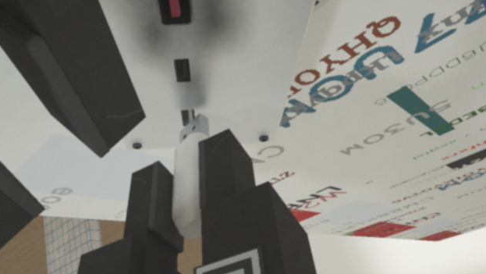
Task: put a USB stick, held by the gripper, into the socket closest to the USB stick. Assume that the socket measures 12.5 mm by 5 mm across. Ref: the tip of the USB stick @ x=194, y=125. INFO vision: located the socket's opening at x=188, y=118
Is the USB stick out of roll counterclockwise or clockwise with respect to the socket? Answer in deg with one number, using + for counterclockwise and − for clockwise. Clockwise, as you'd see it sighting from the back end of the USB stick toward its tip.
-42

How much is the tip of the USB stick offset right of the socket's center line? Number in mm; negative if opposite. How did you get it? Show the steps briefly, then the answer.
Tip at x=194, y=125, socket at x=188, y=118
Gap along the axis ≈ 3.8 mm
Pushed straight in, it lands at x=193, y=116
Its miss has a component of 5.3 px right
Scale that way ≈ 2.63 px/mm
Offset = 5.3 / 2.63 = 2.0 mm
So: +2.0

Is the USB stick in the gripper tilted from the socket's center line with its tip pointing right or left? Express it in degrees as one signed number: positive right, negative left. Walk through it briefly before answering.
Tip at x=194, y=125
30 mm back along its center line: x=194, y=184
If it were straight, that would be at x=197, y=201
The difference has a component of 2.5 px left
At about 2.98 px/mm, that's 2.5 / 2.98 = 0.8 mm
Its back end leans asin(0.8 / 30) = 2° that way, so its tip points right
So: +2

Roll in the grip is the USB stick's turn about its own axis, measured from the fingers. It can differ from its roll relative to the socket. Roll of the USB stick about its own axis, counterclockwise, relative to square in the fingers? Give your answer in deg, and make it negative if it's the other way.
+19

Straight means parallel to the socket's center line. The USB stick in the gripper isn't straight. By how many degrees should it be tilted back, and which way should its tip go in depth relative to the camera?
22°, tip toward the camera

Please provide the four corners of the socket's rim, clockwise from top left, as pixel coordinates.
x=180, y=110, x=194, y=109, x=195, y=125, x=182, y=126

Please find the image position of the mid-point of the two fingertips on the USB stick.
x=191, y=165

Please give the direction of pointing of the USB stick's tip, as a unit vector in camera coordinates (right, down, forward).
[-0.01, -0.71, 0.70]

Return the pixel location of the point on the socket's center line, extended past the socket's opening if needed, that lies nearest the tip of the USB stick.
x=188, y=126
